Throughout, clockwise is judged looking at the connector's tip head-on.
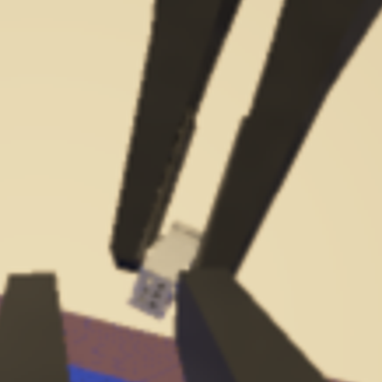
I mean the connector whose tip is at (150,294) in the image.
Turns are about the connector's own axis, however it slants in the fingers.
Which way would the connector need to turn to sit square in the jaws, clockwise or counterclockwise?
counterclockwise
